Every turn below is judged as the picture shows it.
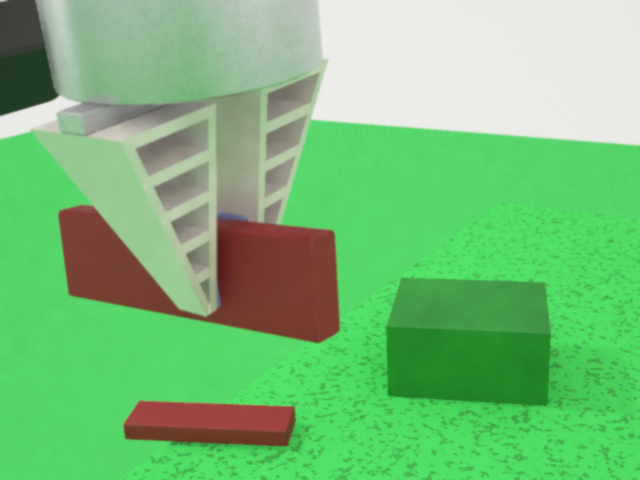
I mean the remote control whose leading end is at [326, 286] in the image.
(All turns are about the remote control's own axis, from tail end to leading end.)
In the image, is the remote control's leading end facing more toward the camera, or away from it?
toward

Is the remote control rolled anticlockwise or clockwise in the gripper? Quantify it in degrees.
clockwise, 9°
